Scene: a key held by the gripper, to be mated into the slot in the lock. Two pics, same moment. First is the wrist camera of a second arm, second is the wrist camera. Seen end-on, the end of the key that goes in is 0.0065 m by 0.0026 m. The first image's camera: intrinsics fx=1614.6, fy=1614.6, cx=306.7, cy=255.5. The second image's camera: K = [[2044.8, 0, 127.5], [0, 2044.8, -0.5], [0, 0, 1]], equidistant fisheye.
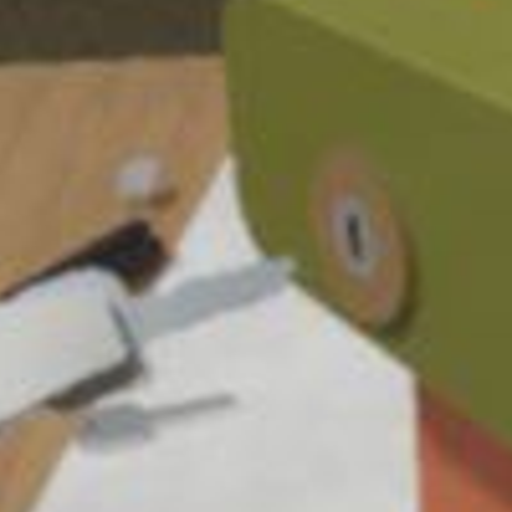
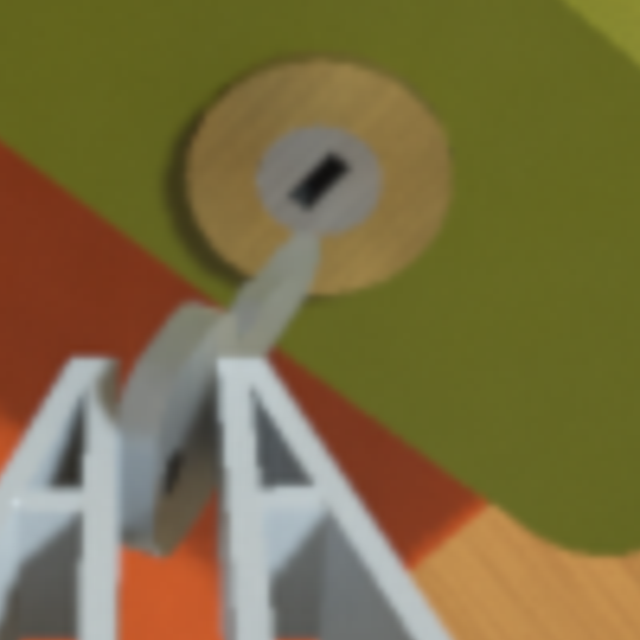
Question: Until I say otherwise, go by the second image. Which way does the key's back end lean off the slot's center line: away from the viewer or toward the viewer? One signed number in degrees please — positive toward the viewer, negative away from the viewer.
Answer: 0.4

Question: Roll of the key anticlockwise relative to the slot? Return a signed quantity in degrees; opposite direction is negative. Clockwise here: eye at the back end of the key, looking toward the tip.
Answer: 38.6

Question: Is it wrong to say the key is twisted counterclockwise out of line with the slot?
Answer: No
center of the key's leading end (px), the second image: [308, 242]

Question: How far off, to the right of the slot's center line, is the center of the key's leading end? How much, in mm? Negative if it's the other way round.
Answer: -0.8

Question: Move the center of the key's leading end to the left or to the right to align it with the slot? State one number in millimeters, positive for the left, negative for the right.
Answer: -0.8
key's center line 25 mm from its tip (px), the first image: [129, 322]
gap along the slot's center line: 10.6 mm
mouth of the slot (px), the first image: [354, 238]
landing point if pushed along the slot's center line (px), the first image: [354, 245]
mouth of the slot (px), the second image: [319, 181]
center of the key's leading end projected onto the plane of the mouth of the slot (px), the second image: [311, 188]
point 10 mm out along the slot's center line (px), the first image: [295, 255]

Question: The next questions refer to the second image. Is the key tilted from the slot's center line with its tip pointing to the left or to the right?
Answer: right

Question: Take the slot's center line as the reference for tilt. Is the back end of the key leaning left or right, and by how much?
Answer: Left, 17.3°
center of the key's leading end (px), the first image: [292, 264]

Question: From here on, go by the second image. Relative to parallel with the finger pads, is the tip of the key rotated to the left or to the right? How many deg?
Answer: right, 23.4°
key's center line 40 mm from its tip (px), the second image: [144, 476]
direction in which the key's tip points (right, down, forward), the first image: [0.93, -0.33, 0.14]

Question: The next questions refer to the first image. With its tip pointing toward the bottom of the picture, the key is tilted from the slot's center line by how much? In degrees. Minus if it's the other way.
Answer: -2.7
